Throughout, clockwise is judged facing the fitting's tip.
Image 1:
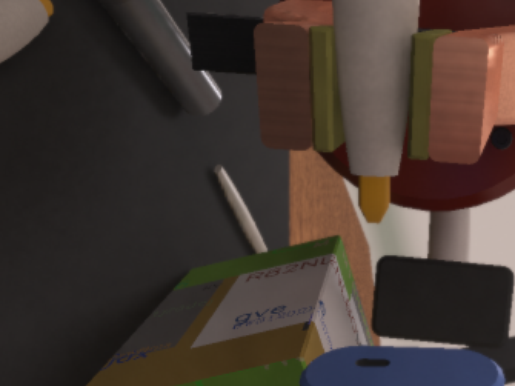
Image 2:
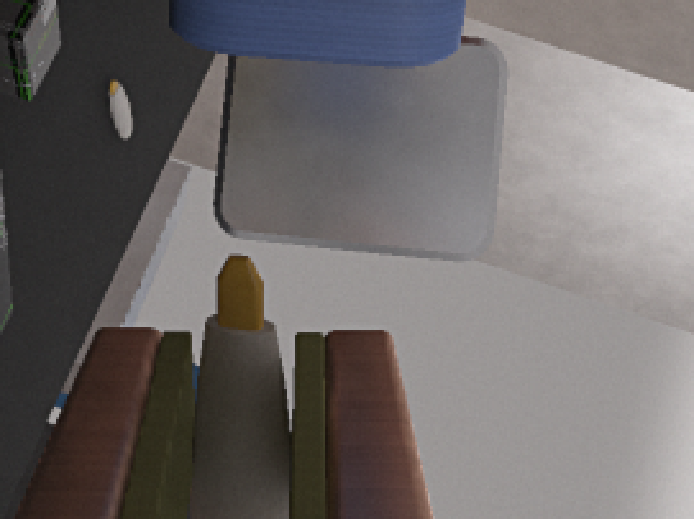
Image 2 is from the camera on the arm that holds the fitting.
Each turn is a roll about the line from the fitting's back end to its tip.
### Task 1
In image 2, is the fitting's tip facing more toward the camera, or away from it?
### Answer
toward
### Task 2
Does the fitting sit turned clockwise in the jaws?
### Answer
yes
